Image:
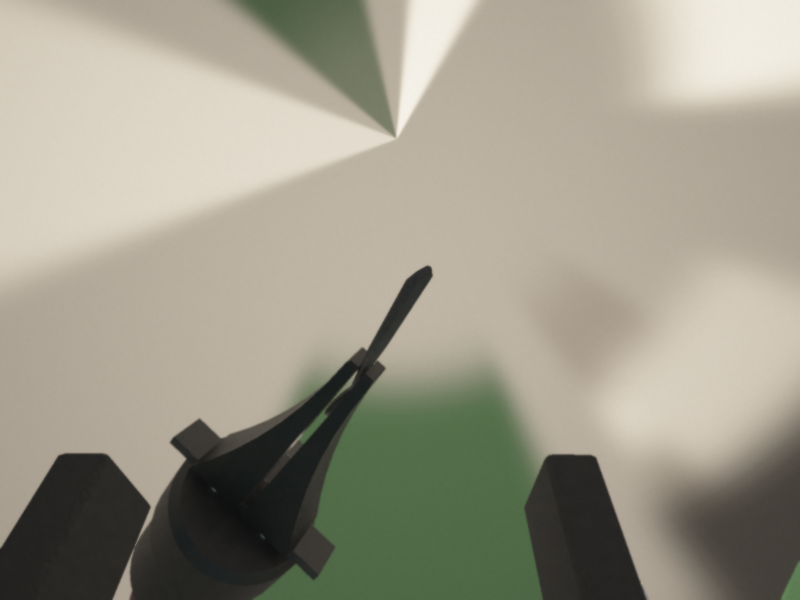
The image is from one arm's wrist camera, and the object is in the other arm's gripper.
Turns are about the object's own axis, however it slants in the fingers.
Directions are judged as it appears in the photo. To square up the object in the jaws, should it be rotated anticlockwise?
Yes

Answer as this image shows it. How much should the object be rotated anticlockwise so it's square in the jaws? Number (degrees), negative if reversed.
14

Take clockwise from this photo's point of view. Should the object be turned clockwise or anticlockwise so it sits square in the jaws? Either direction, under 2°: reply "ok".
Anticlockwise

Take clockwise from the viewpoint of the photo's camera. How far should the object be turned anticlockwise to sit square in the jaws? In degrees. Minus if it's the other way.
14
